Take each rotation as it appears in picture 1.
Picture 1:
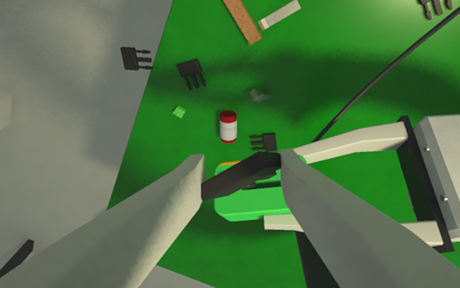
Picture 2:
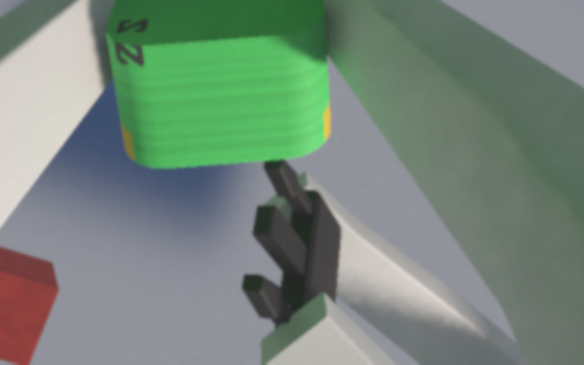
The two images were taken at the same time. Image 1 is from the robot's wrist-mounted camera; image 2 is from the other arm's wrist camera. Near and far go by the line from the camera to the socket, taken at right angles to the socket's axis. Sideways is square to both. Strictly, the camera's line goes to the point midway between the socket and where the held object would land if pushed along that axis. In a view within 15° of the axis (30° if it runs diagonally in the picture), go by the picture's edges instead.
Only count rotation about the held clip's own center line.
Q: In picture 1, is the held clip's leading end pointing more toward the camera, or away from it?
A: away
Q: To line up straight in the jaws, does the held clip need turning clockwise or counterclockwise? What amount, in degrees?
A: clockwise, 22 degrees
